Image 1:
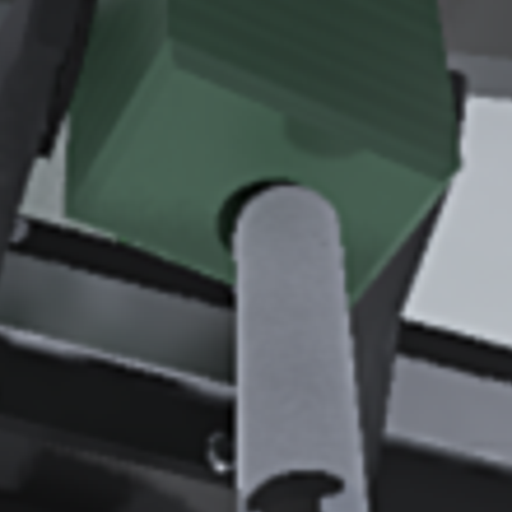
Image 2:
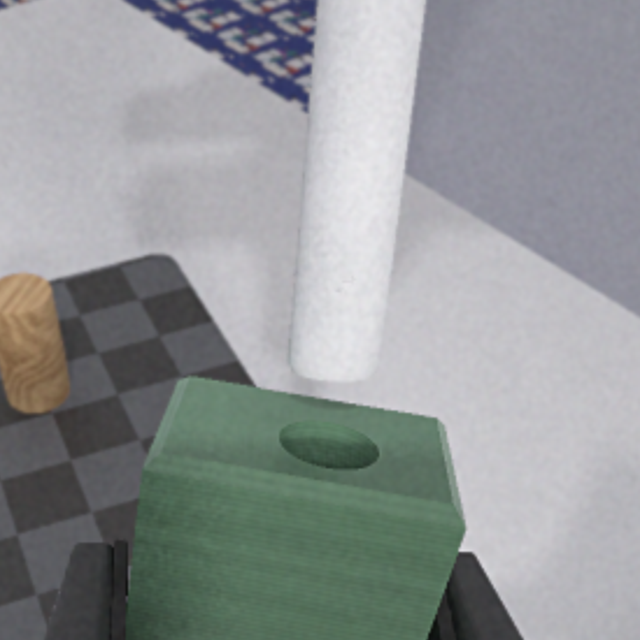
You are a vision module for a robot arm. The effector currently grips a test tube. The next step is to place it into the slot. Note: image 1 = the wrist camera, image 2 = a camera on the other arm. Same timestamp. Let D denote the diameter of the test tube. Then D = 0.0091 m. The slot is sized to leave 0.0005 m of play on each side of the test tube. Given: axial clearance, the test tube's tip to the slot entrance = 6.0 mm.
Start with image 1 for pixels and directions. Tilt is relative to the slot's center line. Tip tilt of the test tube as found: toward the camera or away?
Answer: As found, the tip is tilted 11° away from the camera.

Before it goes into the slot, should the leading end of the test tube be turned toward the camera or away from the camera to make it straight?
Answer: toward
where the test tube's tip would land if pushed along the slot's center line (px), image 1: [284, 185]
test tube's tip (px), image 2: [332, 371]
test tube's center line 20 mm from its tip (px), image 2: [354, 157]
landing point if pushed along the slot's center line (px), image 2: [319, 424]
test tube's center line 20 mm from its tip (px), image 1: [293, 348]
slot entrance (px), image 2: [328, 444]

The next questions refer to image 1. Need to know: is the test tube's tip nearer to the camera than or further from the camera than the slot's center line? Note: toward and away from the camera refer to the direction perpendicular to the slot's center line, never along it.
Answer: nearer

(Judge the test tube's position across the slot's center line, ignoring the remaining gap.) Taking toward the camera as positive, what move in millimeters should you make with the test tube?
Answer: -4.1 mm
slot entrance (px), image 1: [270, 223]
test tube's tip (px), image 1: [287, 228]
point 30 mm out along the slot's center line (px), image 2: [406, 123]
